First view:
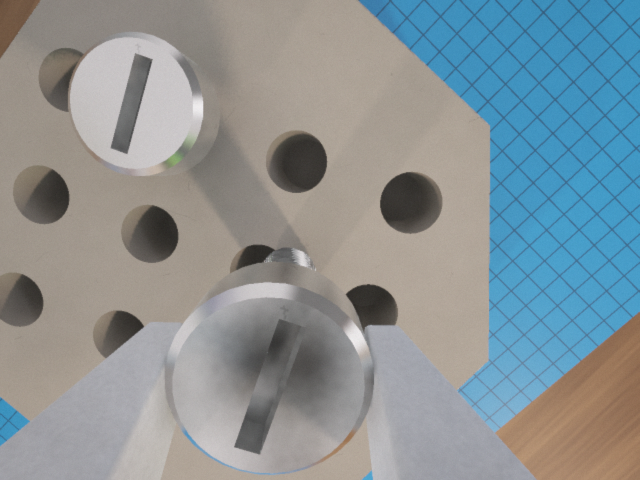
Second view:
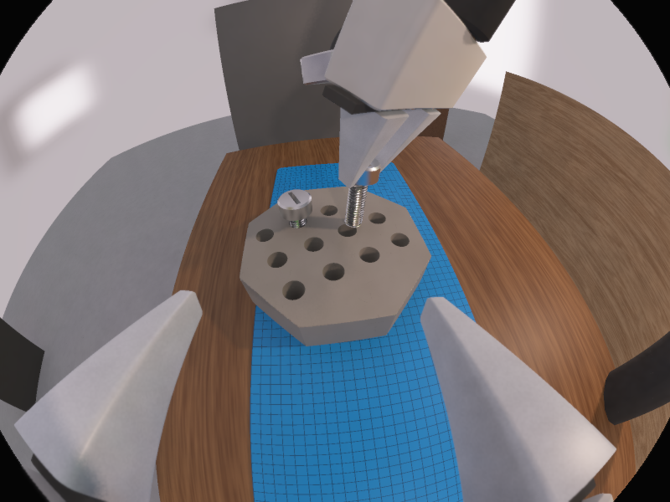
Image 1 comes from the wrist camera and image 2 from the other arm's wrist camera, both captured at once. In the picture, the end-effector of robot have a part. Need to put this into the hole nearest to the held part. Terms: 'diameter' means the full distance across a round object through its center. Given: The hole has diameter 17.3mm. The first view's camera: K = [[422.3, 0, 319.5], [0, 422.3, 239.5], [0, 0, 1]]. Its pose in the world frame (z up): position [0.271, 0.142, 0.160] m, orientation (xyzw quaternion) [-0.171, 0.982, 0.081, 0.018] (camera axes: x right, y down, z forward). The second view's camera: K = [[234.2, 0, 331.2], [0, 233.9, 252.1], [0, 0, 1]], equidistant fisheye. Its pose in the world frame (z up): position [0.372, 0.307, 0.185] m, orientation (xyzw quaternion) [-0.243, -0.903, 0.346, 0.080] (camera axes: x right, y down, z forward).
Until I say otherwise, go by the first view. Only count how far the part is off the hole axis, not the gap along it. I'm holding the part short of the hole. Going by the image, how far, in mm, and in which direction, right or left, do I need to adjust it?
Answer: 9.1 mm, left
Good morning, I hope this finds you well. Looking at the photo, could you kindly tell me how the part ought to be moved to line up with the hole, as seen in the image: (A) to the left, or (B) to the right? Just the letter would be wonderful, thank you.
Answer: A
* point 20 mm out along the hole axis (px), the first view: (242, 292)
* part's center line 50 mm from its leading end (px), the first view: (275, 351)
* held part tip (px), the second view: (352, 222)
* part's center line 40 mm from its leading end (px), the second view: (358, 185)
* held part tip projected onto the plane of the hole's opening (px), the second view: (352, 224)
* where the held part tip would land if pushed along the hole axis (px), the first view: (289, 271)
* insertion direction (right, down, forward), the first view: [0.06, -0.15, 0.99]
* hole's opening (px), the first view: (258, 273)
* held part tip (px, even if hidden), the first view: (288, 273)
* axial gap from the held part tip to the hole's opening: 0.25 cm
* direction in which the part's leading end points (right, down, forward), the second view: [-0.06, 0.70, 0.71]
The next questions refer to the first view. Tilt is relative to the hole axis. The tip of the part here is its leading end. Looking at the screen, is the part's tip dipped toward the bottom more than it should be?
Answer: No
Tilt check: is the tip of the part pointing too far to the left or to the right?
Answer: left
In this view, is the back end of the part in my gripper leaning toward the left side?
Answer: No
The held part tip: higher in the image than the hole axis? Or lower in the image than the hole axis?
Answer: higher
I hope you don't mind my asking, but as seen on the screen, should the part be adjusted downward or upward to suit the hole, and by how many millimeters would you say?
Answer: Downward, 0.7 mm
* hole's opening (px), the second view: (347, 230)
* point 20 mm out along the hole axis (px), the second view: (347, 213)
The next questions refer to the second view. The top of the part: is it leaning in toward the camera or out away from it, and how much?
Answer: Out away from the camera, 3 degrees
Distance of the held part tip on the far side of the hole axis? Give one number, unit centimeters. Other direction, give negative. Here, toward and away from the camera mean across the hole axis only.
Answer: 0.78
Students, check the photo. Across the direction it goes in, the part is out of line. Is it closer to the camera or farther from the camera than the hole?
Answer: Farther
